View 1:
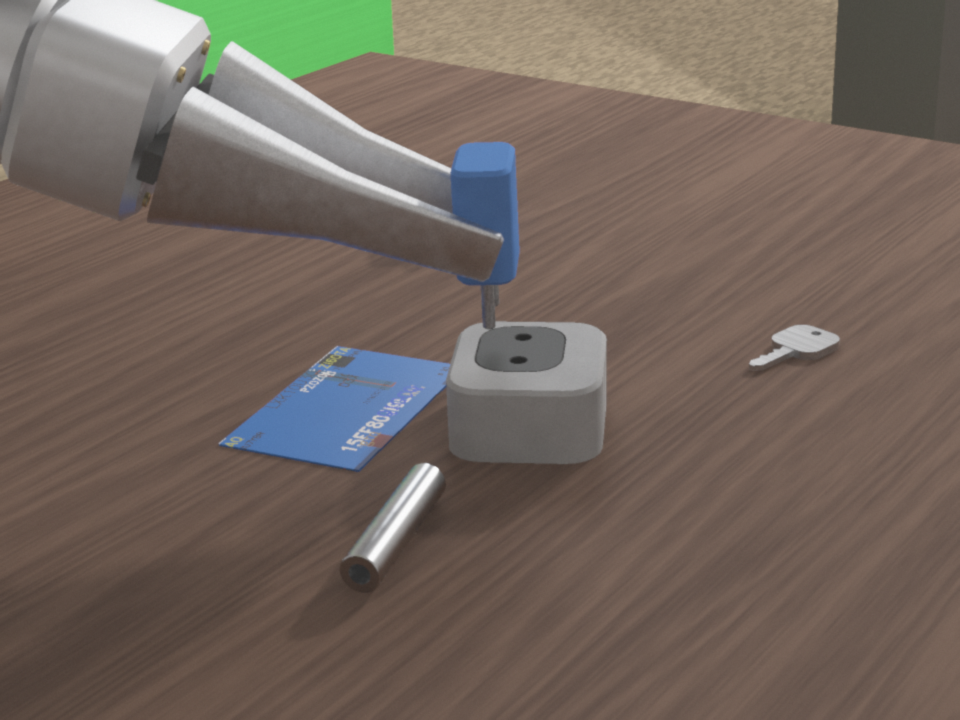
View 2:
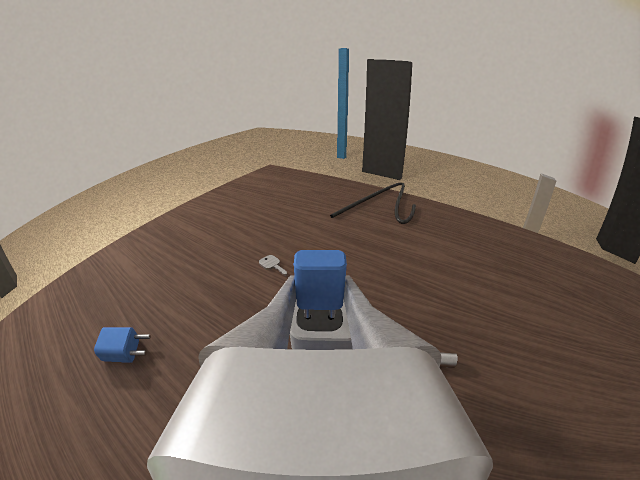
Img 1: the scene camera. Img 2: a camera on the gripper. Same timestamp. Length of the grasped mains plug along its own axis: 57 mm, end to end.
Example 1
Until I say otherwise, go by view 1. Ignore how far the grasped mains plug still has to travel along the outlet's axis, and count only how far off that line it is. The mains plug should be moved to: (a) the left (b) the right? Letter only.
b
